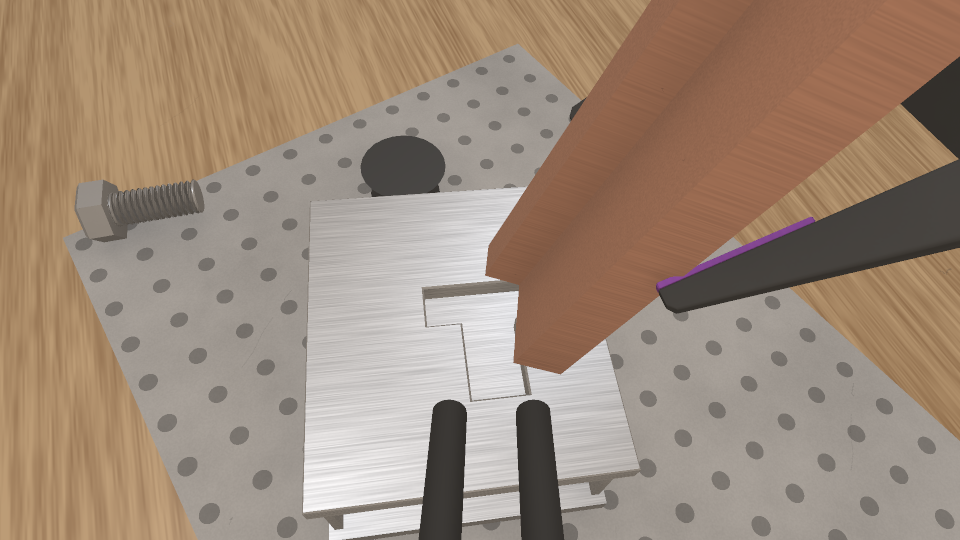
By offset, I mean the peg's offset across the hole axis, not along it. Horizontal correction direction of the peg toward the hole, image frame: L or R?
L
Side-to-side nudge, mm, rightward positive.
-13.9 mm
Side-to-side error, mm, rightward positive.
13.9 mm
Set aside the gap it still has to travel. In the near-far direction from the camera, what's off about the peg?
It's too far from the camera.
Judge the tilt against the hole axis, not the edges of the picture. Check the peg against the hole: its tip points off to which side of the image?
Left
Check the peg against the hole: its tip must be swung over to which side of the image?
Right
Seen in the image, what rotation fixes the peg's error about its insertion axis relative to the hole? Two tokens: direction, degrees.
anticlockwise 13
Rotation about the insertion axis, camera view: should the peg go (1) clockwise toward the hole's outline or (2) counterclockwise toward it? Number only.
2
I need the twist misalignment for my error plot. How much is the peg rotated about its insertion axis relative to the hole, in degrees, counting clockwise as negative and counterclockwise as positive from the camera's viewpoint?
-13°
